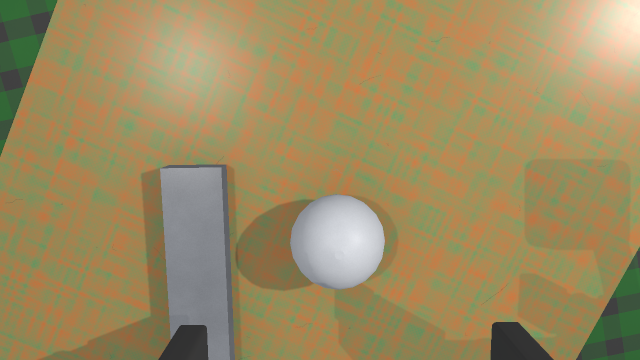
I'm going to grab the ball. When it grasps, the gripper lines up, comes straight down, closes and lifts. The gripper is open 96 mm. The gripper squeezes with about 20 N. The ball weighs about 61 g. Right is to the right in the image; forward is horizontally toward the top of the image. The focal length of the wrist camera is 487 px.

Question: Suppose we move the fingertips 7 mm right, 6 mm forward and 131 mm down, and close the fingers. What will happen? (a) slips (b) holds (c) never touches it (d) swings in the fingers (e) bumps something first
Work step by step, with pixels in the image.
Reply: Open fingertips: (267, 240) and (426, 239)
Their height above the table: 35 mm
Way in: clear.
The fingers overlap it by 23 mm from their tips.
Width at the pads: 56 mm
Once gripped, the pads press on it about 10° from head-on.
Weight: about 61 g
Center of mass: (337, 241), 2 mm horizontally from the middle of where it's gripped
The pads can hold that.
Answer: b
